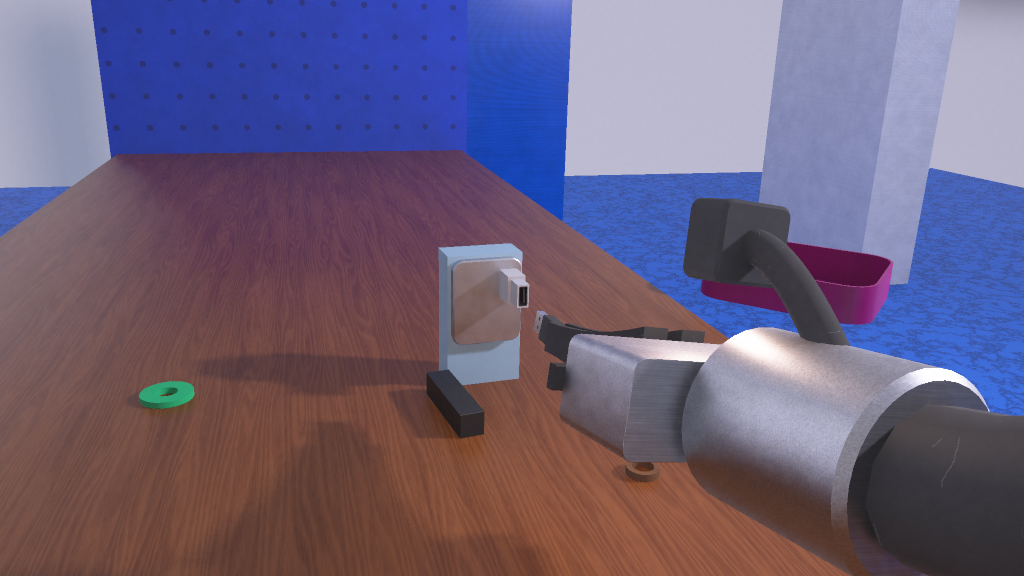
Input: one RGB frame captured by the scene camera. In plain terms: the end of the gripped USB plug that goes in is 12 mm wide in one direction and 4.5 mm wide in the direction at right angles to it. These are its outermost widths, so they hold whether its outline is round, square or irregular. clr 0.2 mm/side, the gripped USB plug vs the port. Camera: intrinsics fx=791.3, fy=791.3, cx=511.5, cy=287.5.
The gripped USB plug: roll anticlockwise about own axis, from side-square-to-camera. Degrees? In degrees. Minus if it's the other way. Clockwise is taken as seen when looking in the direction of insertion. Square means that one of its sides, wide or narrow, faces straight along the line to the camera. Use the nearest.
32.8
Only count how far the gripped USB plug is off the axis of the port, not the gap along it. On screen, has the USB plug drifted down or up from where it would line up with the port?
Down
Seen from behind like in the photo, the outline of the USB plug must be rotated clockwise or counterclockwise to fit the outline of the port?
counterclockwise
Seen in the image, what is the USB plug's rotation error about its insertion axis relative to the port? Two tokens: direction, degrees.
clockwise 11.0
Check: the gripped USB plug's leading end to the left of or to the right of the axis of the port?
Left
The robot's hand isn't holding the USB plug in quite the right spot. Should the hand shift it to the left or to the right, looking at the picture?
It should shift it to the right.
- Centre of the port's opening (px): (523, 296)
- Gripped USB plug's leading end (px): (538, 320)
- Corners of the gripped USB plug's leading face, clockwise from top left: (537, 310), (543, 311), (539, 329), (532, 329)
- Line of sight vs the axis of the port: 26.9 degrees
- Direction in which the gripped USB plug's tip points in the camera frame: [-0.35, -0.30, 0.89]
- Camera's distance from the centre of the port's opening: 51.3 cm
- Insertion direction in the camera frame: [-0.32, -0.29, 0.90]
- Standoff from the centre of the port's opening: 0.0368 m
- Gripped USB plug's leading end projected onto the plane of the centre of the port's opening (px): (518, 301)
